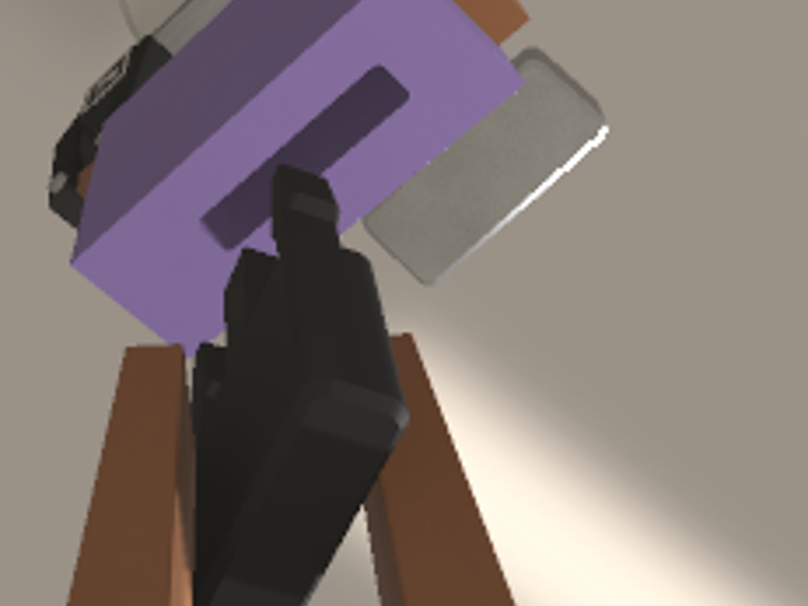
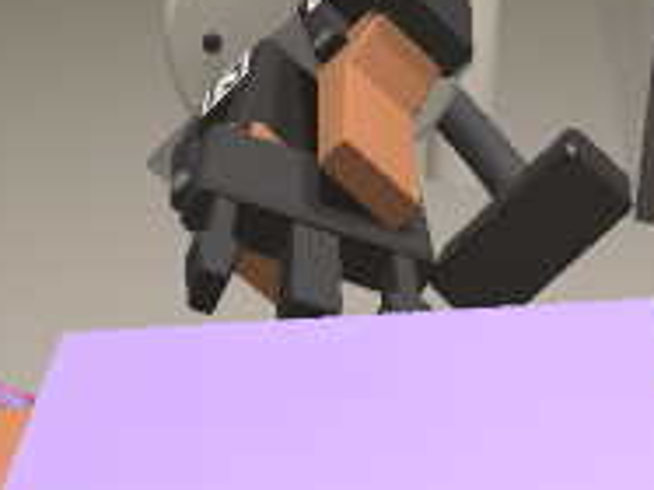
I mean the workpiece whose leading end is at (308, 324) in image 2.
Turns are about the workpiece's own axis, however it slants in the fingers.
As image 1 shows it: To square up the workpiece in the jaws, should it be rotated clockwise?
no

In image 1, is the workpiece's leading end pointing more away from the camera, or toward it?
away
